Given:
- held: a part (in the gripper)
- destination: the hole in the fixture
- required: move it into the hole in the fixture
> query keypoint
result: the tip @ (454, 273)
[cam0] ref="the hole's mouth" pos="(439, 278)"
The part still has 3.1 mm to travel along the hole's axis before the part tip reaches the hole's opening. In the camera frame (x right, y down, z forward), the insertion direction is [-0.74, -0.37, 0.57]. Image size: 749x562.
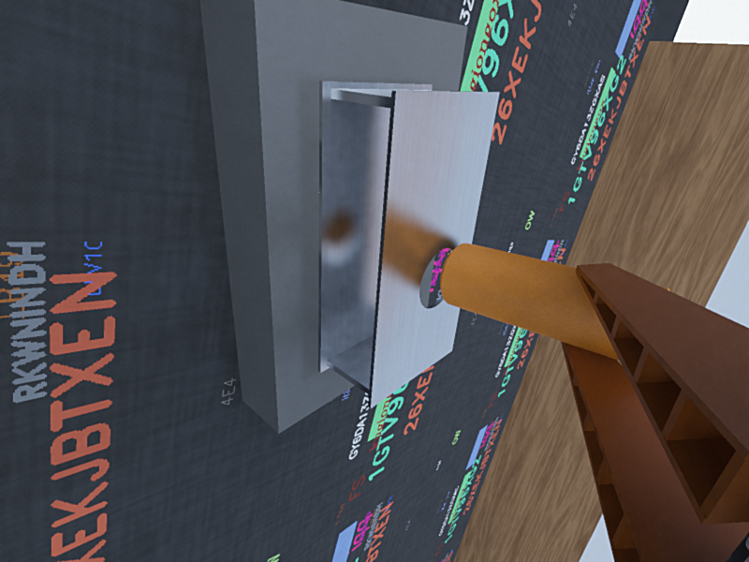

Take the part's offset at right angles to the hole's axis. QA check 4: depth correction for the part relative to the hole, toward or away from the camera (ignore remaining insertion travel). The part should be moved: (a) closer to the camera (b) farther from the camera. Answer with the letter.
a
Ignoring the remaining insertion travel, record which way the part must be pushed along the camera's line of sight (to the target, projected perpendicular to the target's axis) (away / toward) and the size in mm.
Toward, 4.2 mm
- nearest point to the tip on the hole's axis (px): (445, 281)
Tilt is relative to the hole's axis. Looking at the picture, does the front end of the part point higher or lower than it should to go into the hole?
lower
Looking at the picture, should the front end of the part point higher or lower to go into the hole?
higher
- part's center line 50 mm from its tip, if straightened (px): (576, 322)
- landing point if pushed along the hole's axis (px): (448, 270)
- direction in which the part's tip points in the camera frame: [-0.76, -0.27, 0.59]
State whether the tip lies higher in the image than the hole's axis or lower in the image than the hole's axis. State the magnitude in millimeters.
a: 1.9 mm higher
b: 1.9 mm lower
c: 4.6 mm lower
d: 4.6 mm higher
d
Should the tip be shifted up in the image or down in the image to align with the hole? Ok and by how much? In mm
down, 4.6 mm
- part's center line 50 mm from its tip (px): (581, 308)
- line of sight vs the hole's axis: 62°
